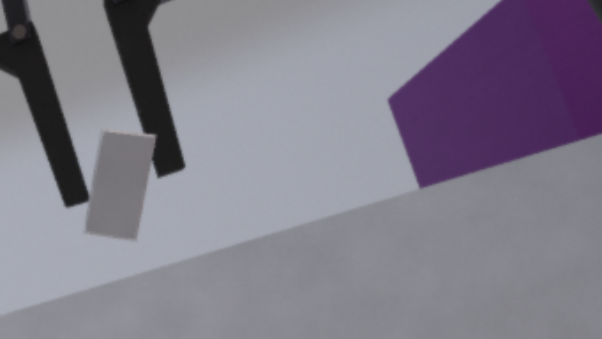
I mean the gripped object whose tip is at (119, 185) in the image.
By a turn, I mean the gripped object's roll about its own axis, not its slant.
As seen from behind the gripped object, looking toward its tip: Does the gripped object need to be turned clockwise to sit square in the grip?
yes
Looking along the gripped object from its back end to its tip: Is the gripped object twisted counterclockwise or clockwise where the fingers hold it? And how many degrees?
counterclockwise, 27°
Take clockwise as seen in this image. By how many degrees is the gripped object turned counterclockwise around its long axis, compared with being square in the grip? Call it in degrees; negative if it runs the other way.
-27
